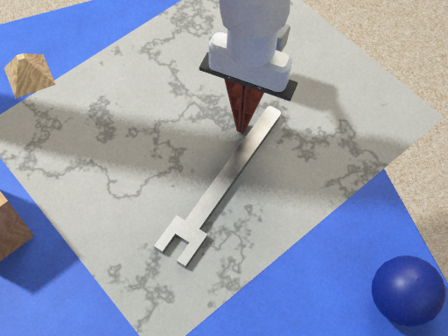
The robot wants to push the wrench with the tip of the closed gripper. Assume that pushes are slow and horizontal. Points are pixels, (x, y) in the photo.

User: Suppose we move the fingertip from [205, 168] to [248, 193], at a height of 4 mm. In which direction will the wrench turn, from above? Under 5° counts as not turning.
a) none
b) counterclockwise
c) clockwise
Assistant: c
